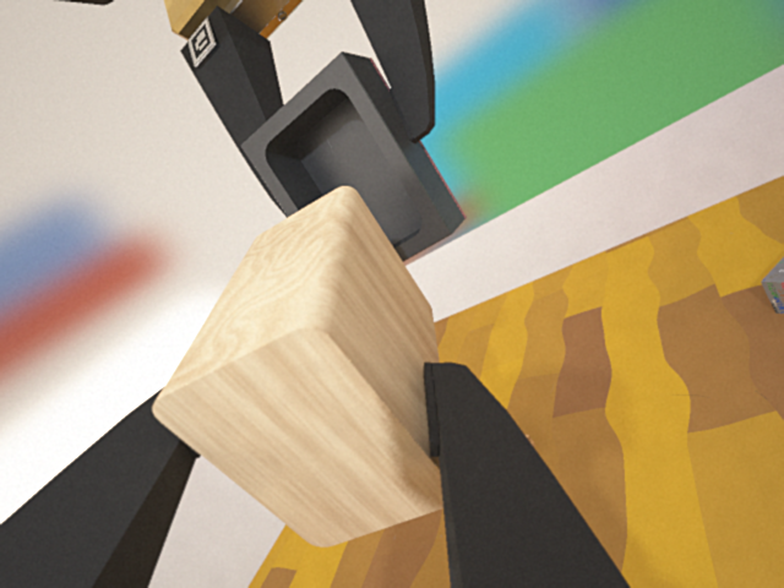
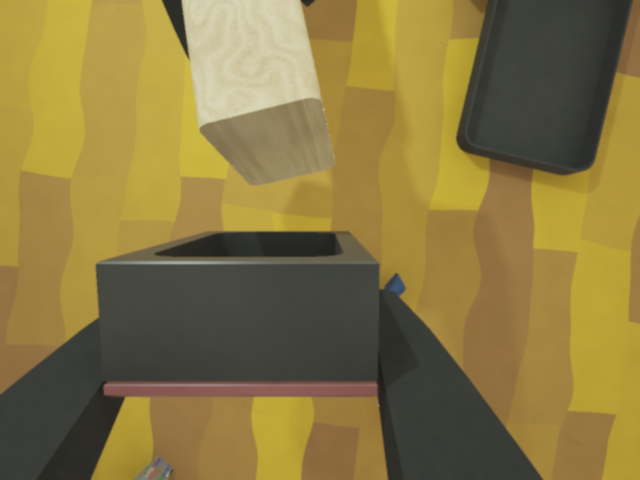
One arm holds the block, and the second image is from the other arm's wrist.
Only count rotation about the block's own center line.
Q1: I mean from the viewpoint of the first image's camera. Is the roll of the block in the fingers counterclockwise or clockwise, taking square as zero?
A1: Counterclockwise
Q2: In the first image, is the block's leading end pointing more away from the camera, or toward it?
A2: Away
